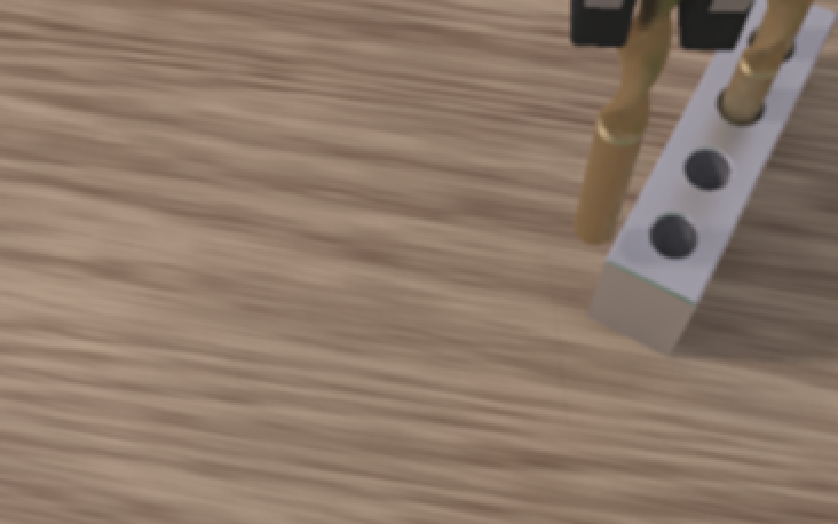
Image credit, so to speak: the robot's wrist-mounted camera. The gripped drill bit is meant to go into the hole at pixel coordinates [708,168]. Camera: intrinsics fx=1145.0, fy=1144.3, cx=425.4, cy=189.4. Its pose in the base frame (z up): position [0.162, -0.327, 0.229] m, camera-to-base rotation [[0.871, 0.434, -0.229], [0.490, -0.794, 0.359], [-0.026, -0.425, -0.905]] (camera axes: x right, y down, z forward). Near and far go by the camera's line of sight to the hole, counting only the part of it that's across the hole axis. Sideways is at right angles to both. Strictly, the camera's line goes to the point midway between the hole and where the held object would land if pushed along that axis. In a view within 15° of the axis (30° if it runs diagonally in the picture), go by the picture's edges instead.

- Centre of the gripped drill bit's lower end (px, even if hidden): (593, 228)
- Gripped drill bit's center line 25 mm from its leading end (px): (608, 174)
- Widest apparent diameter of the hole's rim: 47 px
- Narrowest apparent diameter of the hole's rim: 40 px
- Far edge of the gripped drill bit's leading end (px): (599, 214)
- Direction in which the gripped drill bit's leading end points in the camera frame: [0.02, 0.45, 0.89]
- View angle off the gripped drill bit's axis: 26°
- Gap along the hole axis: 9.5 mm
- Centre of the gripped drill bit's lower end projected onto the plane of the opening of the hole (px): (589, 244)
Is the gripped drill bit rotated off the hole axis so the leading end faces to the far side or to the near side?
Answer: Near side
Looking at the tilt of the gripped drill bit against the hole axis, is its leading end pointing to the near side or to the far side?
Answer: Near side
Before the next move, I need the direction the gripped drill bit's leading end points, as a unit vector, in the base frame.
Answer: [0.01, -0.03, -1.00]
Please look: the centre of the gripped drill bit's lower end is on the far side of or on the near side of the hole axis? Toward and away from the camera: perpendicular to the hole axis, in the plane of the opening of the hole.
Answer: Near side
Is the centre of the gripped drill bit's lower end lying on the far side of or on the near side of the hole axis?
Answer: Near side
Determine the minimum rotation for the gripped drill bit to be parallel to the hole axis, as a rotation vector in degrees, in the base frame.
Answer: [2, 1, 0]
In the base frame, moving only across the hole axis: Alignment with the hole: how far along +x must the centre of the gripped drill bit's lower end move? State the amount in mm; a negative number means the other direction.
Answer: +15.8
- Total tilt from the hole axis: 2°
